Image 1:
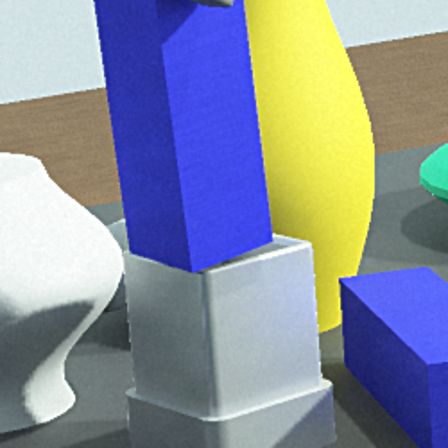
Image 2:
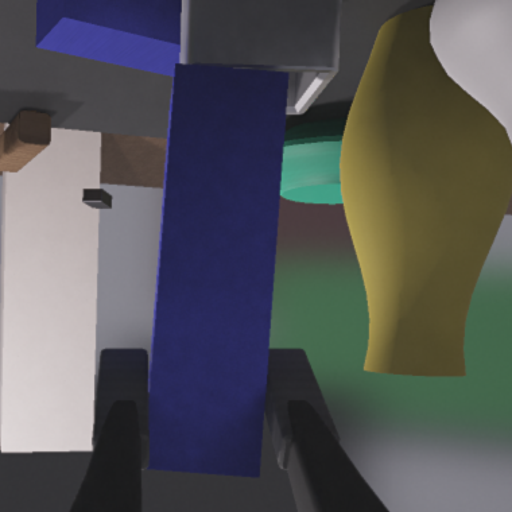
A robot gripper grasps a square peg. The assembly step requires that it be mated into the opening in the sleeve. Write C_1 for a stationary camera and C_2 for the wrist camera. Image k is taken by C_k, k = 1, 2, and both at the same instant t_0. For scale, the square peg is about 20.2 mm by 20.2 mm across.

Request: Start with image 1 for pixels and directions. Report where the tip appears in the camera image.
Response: (201, 247)
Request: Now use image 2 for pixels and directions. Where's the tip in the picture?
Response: (224, 91)
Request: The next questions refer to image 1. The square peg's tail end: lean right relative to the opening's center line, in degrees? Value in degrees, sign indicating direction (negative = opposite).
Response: -3
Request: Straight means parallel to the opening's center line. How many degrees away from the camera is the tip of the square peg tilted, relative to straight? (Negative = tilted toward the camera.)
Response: 5°
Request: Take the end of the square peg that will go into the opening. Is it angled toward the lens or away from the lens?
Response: Away from the lens
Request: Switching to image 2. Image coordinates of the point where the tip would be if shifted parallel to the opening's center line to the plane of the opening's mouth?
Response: (225, 77)
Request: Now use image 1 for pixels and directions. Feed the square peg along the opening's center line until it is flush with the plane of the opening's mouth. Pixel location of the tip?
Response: (202, 261)
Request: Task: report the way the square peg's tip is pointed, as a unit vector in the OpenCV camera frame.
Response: [0.14, 0.92, 0.36]
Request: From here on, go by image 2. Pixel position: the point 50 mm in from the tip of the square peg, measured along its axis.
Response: (205, 351)
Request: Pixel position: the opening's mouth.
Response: (251, 92)
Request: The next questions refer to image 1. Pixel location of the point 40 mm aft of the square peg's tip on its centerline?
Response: (174, 51)
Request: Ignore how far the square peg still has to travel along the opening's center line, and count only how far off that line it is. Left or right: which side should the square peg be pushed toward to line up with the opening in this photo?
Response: right
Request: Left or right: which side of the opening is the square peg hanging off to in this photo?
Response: left
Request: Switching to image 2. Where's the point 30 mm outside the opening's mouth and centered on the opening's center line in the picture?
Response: (245, 241)
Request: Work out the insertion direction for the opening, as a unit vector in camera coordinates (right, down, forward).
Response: [0.03, -1.00, -0.07]
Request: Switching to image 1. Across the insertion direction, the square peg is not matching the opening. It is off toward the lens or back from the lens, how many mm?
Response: Toward the lens, 10 mm.
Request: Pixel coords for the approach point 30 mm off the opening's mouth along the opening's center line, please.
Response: (204, 99)
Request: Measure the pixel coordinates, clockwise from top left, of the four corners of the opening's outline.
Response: (136, 251), (225, 227), (296, 243), (206, 268)
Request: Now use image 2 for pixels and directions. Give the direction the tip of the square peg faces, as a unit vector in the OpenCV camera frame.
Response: [0.08, -1.00, 0.03]
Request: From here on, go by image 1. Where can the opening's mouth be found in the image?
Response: (216, 247)
